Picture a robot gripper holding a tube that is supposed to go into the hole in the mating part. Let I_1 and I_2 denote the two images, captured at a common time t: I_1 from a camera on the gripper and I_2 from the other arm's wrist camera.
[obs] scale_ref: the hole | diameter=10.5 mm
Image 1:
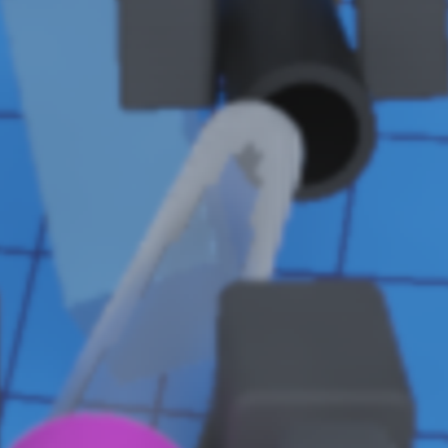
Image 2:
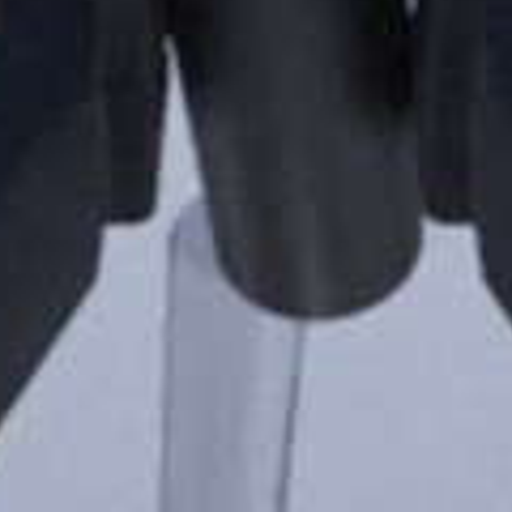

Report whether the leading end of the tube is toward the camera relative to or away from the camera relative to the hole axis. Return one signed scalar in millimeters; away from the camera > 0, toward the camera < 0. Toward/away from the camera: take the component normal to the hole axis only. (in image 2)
+1.7

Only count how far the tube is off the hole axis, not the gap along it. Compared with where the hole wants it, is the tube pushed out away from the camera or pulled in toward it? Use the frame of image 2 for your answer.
Pushed out

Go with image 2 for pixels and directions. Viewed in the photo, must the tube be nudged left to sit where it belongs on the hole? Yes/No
No

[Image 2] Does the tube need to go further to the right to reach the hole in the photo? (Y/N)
Y

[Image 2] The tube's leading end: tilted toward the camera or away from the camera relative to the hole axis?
Away

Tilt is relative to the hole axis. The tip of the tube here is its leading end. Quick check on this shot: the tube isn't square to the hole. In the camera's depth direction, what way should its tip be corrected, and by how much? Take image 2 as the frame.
Toward the camera, 7°

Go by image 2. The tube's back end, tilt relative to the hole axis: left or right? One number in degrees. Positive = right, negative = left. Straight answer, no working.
-10

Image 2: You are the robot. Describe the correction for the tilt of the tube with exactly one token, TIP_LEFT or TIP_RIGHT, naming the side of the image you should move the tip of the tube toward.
TIP_LEFT
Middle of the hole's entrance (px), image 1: [304, 134]
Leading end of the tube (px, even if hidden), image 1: [250, 152]
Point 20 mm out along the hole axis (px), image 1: [326, 218]
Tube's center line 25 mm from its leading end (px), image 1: [220, 225]
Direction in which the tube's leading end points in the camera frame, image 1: [0.19, -0.12, 0.98]
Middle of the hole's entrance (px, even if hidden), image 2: [319, 233]
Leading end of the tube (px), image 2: [242, 233]
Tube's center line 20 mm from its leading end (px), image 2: [229, 407]
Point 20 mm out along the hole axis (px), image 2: [340, 379]
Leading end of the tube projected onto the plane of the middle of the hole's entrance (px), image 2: [240, 225]
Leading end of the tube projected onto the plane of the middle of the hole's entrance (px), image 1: [249, 148]
